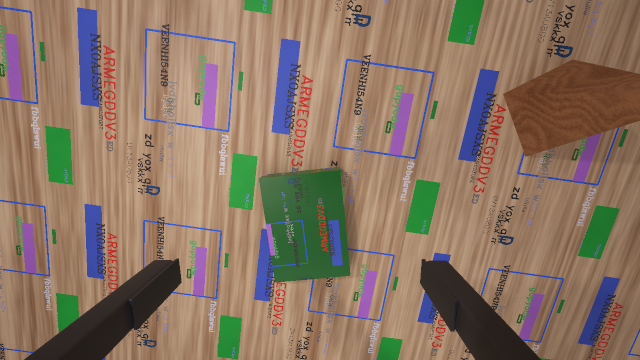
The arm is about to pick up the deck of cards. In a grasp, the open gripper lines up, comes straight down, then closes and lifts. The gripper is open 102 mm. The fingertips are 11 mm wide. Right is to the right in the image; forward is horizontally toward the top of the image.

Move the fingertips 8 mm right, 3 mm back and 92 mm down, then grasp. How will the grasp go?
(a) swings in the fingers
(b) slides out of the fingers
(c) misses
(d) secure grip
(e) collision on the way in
d

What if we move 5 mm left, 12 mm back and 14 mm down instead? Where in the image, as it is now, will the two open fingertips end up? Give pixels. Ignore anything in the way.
(189, 277) and (398, 278)

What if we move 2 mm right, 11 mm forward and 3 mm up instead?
(177, 249) and (431, 249)
